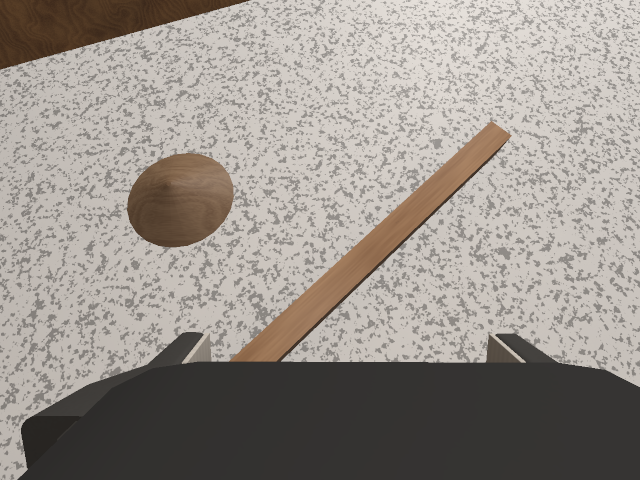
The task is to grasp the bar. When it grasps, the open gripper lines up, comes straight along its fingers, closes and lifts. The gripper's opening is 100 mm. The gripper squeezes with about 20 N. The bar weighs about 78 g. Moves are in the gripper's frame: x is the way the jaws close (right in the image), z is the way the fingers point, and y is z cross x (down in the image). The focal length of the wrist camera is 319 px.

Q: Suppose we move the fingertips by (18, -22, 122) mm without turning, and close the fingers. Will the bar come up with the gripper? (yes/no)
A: yes
